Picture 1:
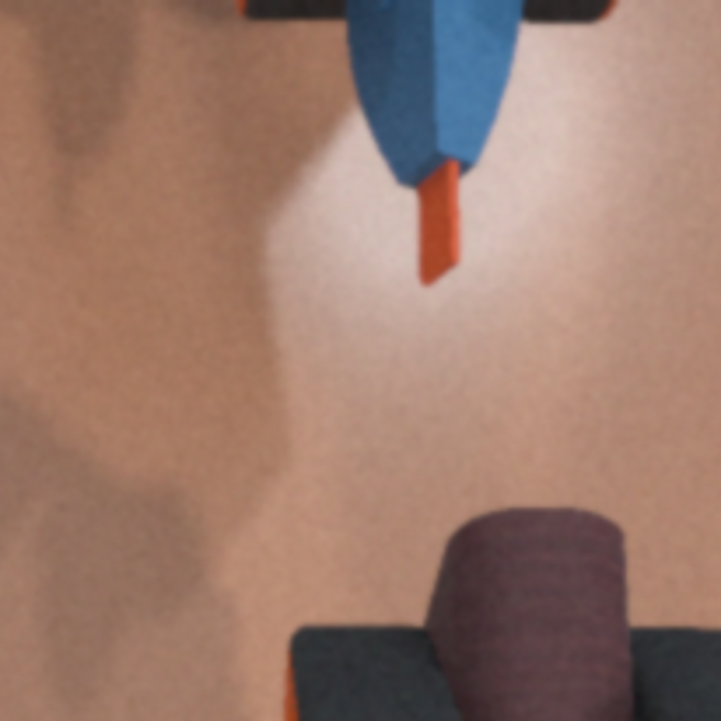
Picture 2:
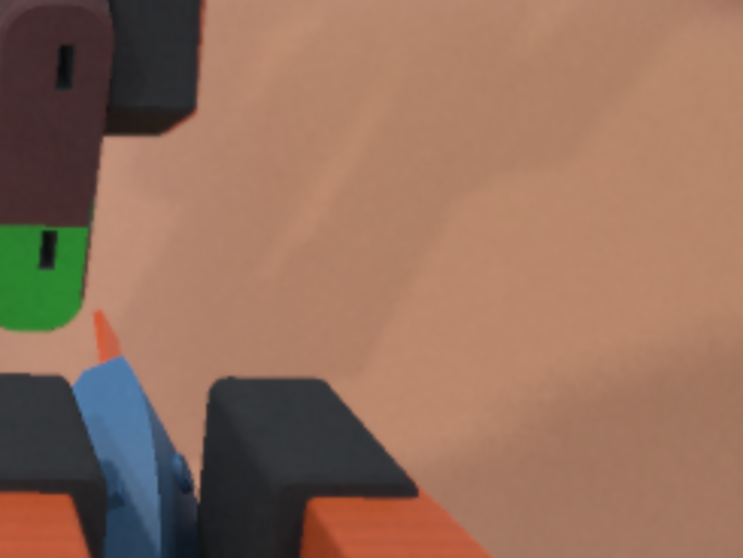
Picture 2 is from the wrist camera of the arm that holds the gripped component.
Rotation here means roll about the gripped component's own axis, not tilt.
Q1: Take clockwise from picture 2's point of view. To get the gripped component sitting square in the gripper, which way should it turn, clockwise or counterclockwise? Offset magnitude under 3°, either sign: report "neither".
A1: clockwise

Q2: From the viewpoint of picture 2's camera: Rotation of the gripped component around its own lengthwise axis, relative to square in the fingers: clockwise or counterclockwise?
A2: counterclockwise

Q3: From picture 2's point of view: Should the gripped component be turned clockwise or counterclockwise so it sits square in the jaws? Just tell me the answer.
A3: clockwise

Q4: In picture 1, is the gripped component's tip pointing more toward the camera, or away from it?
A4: toward
